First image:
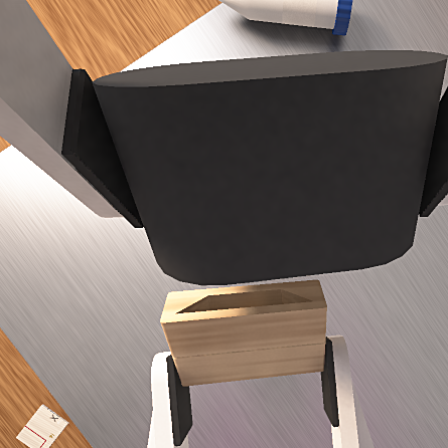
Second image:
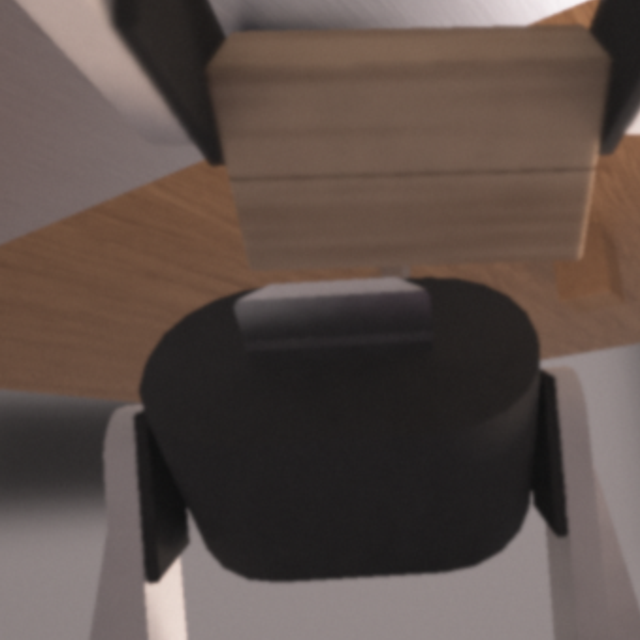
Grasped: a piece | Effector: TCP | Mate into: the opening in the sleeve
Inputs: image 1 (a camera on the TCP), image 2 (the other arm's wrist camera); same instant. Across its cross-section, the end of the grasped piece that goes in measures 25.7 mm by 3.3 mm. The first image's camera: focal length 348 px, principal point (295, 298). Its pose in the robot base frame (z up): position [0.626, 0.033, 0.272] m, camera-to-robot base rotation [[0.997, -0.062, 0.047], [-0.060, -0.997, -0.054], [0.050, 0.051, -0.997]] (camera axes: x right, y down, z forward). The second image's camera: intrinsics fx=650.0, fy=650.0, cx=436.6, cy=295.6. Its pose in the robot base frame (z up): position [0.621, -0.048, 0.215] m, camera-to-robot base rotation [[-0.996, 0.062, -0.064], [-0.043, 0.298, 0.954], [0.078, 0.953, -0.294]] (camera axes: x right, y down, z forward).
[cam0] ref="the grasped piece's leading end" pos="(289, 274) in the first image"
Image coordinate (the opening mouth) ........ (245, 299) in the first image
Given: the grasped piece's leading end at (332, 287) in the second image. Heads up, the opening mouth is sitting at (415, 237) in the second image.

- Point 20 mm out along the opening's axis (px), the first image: (235, 227)
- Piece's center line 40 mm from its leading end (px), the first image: (274, 81)
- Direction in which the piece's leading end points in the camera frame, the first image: [0.05, 0.78, 0.63]
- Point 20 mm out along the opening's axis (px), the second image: (420, 353)
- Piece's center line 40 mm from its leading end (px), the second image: (365, 478)
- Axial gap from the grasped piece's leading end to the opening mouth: 7.0 mm
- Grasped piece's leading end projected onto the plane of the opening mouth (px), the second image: (326, 243)
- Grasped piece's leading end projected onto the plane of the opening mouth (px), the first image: (289, 297)
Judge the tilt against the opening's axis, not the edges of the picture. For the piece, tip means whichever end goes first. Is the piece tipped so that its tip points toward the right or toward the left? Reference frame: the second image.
Its tip points toward the left.
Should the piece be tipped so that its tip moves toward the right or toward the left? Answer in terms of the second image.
Its tip should move toward the right.
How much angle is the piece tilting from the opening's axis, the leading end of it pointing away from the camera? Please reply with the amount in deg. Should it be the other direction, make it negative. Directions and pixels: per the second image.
1
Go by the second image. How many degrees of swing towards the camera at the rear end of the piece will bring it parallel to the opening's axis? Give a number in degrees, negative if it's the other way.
-1
